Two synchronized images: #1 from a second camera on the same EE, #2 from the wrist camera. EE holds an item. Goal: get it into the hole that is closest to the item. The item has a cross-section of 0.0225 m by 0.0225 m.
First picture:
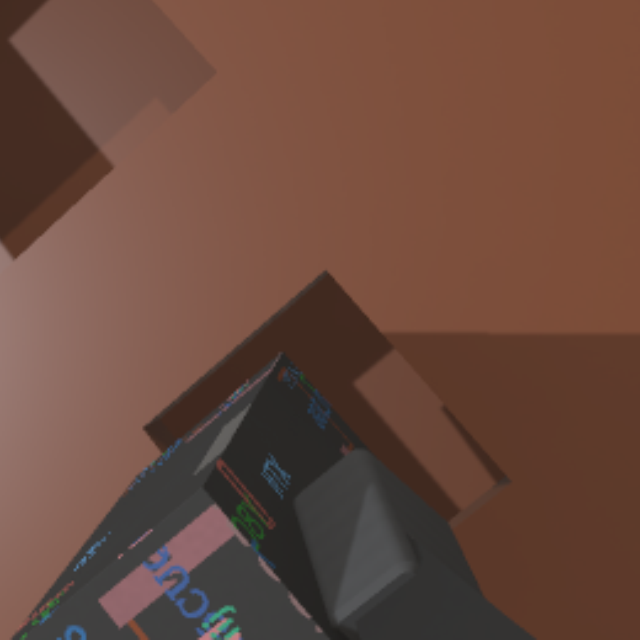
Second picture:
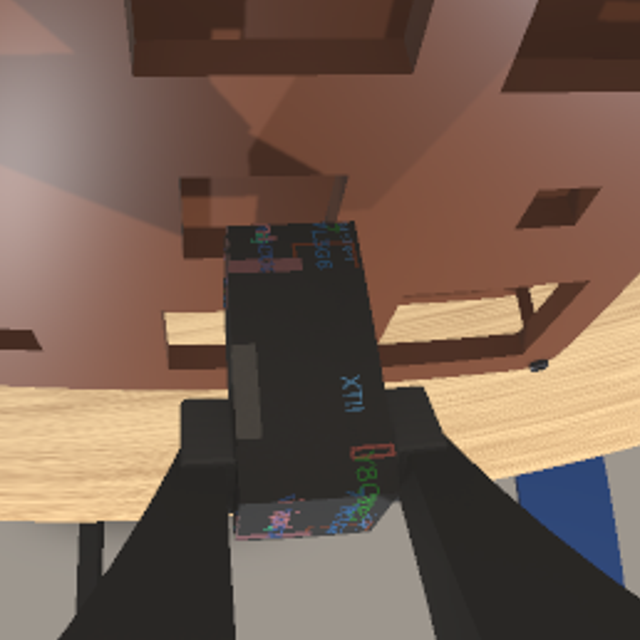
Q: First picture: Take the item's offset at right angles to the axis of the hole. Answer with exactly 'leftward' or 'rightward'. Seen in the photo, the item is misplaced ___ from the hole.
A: leftward

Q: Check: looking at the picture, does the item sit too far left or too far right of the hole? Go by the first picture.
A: Too far left

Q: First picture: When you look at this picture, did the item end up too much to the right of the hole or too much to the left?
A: left

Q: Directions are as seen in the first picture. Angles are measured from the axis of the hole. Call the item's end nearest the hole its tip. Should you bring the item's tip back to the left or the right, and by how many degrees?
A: The right, 4°

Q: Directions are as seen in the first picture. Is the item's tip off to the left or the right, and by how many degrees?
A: The left, 4°

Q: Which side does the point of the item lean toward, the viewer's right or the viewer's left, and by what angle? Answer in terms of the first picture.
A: The viewer's left, 4°

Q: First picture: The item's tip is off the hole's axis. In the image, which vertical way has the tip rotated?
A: Up

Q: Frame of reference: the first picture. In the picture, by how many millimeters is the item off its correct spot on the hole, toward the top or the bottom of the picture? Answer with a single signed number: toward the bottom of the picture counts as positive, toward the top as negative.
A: +3.2 mm
